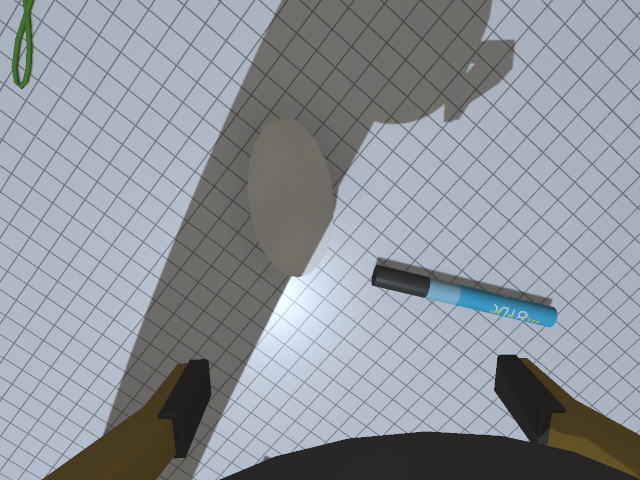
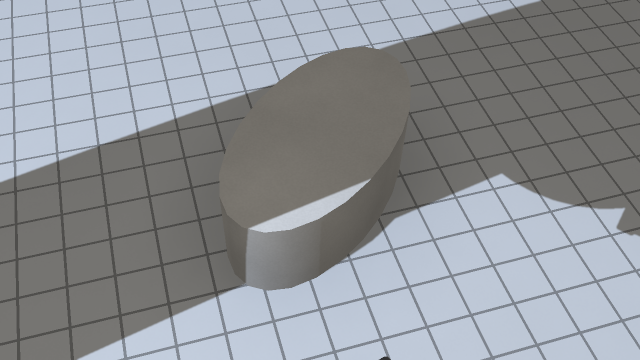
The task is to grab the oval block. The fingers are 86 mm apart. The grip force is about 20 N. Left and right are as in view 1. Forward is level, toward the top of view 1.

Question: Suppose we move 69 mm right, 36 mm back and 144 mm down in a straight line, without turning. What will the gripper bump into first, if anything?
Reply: Nothing
